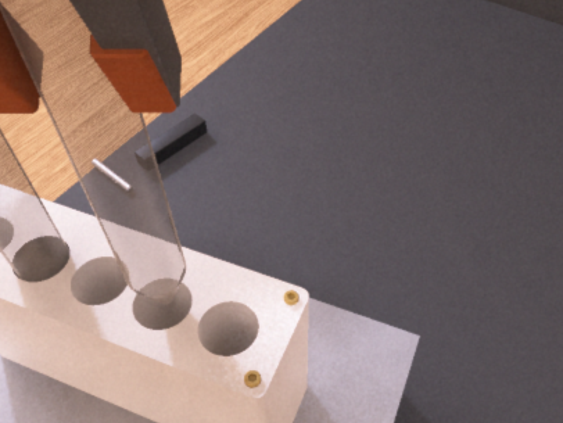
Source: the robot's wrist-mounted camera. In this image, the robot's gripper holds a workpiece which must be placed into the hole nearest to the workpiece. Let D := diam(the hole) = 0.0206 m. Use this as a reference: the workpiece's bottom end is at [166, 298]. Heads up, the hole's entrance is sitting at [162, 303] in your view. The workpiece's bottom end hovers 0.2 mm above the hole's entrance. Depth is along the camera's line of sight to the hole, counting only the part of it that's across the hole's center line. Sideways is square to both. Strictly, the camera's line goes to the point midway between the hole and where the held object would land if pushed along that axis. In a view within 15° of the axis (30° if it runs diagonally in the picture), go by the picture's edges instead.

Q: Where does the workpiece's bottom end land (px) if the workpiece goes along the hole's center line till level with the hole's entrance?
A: [166, 298]
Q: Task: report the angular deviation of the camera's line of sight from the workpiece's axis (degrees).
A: 33.1
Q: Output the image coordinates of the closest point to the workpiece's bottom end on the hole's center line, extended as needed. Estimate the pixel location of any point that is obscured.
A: [162, 303]
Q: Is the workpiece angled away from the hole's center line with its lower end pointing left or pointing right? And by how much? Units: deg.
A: 0.0°
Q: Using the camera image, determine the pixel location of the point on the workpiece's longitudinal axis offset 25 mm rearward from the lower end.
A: [151, 257]
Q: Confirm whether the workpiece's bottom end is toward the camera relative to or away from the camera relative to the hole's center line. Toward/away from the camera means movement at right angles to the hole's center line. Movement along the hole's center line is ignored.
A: away
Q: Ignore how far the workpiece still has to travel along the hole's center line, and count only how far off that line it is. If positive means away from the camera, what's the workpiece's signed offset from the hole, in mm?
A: +1.3 mm
